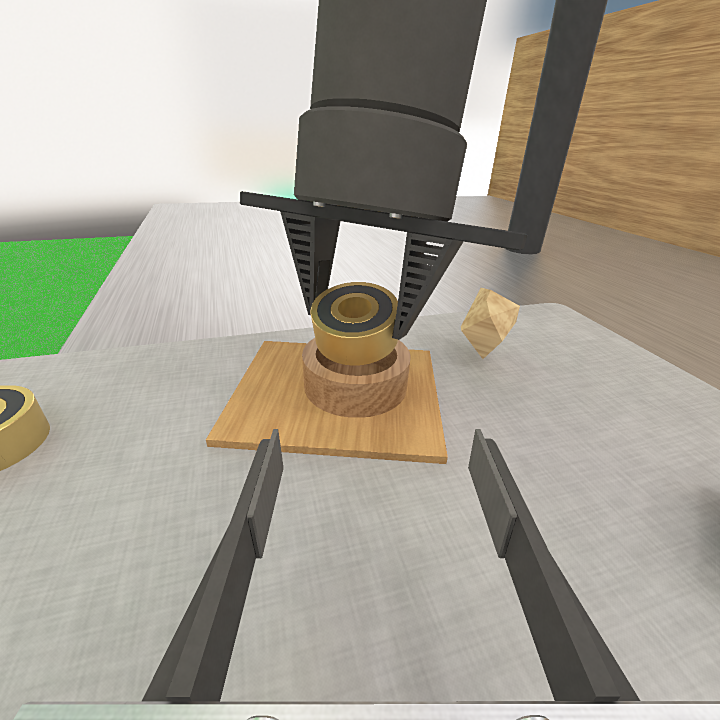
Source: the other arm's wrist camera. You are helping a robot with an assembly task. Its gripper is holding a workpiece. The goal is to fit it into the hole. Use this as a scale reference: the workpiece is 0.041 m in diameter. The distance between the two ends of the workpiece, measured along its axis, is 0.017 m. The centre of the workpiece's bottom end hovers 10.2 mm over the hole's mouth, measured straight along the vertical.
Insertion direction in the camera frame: [-0.03, 0.85, 0.53]
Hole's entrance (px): (356, 352)

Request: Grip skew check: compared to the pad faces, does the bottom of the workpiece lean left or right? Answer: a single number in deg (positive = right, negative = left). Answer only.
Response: -1

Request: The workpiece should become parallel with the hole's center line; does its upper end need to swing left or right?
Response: Right

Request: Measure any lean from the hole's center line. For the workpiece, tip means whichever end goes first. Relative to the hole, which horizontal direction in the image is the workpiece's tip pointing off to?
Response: Right
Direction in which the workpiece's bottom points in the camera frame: [0.05, 0.69, 0.72]

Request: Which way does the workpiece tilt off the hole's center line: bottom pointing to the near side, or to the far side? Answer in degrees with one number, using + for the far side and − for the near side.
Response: 14

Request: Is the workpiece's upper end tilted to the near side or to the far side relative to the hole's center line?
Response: Near side
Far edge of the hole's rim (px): (357, 333)
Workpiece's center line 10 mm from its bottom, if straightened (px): (357, 316)
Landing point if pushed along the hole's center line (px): (356, 352)
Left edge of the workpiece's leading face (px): (315, 336)
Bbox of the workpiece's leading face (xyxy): [315, 309, 398, 365]
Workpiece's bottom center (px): (357, 335)
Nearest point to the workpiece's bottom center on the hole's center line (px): (357, 335)
